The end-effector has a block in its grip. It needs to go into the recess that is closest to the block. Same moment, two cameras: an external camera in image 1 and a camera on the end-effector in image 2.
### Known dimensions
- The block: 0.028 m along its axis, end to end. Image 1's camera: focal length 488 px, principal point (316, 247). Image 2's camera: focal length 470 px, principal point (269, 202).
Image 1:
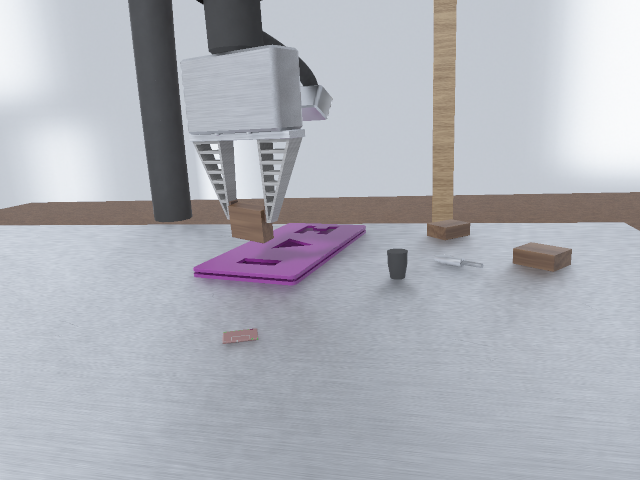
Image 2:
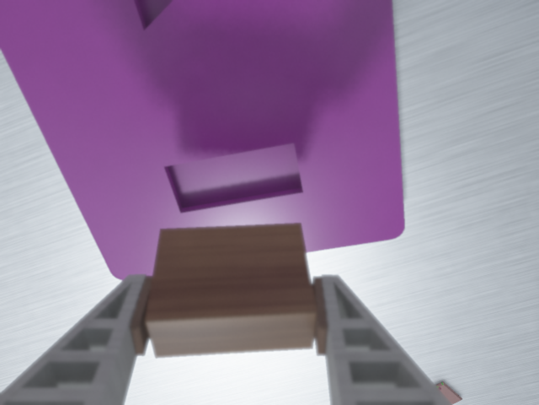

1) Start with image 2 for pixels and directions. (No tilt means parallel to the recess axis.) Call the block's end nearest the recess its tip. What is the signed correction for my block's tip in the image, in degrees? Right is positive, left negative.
5°
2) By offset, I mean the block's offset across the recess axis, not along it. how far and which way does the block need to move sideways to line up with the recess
1.6 mm left
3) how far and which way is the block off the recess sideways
1.6 mm right
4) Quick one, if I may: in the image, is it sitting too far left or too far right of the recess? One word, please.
right
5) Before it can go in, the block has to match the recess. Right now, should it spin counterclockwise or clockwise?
counterclockwise
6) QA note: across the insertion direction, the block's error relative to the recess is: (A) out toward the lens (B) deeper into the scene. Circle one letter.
B
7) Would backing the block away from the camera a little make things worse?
Yes
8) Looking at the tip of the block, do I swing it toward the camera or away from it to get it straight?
Away
